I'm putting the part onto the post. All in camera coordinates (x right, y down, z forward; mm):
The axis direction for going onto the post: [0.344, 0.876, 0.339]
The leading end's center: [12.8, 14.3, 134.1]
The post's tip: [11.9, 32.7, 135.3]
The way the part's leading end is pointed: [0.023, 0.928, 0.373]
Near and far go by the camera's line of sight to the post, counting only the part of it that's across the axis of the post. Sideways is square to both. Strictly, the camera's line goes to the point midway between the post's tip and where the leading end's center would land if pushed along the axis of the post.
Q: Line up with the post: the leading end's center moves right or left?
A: Left
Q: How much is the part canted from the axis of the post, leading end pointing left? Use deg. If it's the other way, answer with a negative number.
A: 19
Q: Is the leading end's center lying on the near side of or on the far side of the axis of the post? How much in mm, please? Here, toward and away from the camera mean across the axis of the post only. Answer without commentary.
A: 5 mm to the far side
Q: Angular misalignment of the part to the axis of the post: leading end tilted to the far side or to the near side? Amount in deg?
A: 3 degrees to the far side
